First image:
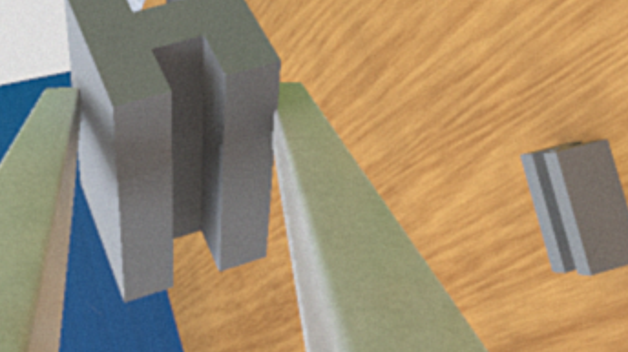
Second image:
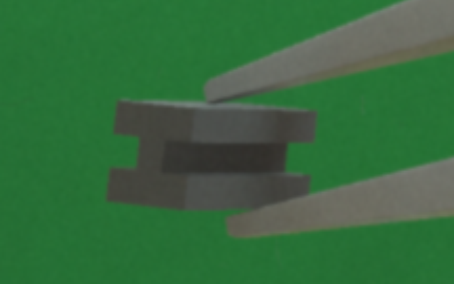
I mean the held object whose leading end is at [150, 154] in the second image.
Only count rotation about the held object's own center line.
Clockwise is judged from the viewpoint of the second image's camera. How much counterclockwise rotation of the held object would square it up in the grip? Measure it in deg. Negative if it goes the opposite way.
19
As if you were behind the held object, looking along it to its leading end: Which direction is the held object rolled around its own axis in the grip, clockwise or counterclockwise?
counterclockwise
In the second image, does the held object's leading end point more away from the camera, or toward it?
toward
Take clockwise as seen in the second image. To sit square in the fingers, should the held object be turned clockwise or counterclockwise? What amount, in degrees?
19° counterclockwise
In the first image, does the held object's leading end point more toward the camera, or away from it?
away
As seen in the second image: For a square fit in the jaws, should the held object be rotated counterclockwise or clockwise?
counterclockwise
